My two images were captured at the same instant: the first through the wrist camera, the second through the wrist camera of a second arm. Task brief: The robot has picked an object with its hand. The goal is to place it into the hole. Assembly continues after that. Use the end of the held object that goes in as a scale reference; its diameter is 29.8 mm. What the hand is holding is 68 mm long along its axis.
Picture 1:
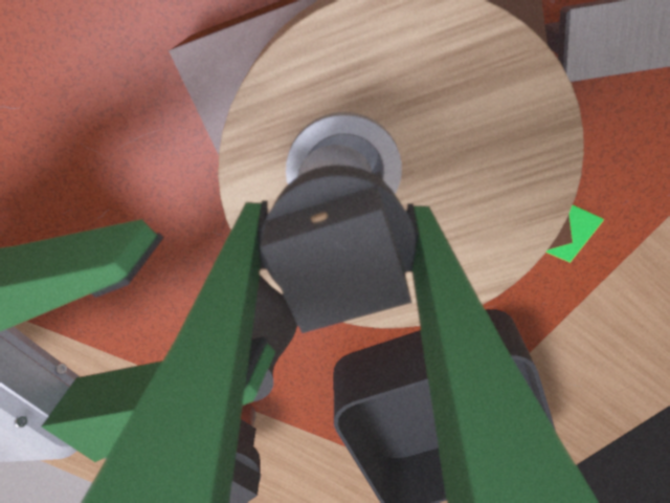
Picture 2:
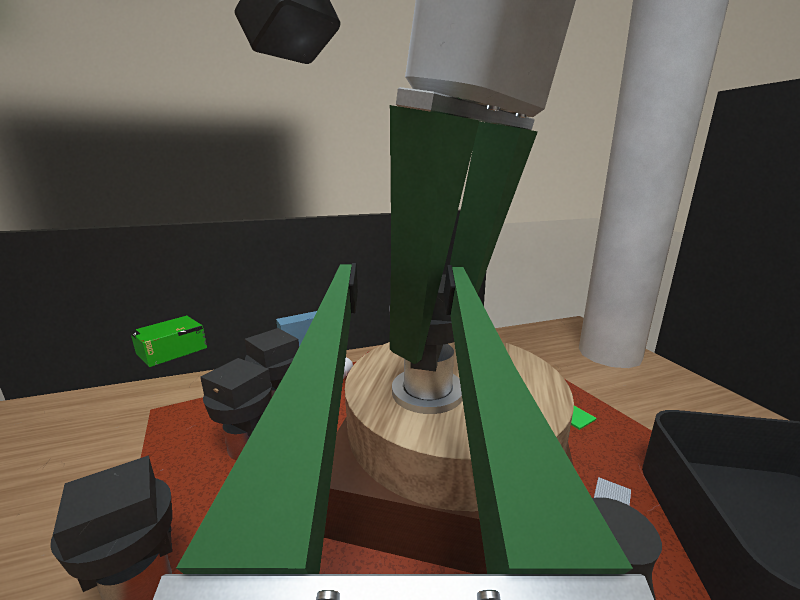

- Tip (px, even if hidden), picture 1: (335, 179)
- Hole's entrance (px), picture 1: (343, 172)
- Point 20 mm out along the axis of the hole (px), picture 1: (345, 194)
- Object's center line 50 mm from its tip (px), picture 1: (337, 244)
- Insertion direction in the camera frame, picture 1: [-0.01, -0.51, 0.86]
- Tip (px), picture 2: (428, 386)
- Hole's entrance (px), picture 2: (427, 385)
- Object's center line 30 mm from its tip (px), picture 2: (429, 342)
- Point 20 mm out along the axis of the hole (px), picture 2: (428, 357)
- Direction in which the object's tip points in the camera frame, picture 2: [0.00, 0.94, 0.34]
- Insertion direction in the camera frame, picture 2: [0.01, 0.94, 0.34]
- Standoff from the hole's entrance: 1.9 mm
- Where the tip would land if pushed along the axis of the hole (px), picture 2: (428, 389)
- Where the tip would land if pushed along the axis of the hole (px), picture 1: (335, 177)

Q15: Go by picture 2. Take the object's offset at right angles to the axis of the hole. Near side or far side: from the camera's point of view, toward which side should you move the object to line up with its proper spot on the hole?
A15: Far side

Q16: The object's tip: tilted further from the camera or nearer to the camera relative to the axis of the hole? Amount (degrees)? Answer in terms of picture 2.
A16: 0 degrees

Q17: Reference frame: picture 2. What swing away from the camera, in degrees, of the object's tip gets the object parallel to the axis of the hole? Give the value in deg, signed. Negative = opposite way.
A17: 0

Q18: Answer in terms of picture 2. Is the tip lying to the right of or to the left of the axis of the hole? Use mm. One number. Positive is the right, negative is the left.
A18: 0.2
